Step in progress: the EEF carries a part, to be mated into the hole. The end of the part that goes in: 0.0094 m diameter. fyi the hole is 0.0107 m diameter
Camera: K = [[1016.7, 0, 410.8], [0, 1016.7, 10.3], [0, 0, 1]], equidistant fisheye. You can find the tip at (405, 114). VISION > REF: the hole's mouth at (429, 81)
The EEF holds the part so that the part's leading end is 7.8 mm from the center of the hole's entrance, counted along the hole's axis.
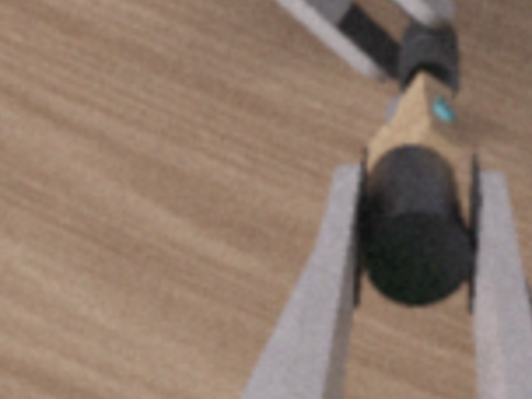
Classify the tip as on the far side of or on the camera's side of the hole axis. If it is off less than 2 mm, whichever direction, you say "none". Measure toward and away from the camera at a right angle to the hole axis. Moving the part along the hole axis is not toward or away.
Far side
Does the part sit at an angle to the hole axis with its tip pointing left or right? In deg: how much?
Left, 2.7°
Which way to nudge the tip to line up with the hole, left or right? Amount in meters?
Right, 0.0051 m
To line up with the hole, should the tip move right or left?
Right
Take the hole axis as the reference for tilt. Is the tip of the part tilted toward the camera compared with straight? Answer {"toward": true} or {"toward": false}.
{"toward": false}
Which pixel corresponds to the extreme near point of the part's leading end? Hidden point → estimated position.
(405, 95)
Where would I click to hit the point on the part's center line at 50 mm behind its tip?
(412, 200)
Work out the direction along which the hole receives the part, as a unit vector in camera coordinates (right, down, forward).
[0.02, -0.37, 0.93]
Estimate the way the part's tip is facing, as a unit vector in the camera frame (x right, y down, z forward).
[-0.03, -0.20, 0.98]
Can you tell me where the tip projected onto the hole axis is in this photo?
(429, 97)
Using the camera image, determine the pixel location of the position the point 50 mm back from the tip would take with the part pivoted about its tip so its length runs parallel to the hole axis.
(397, 242)
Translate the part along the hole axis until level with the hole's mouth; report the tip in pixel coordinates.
(406, 98)
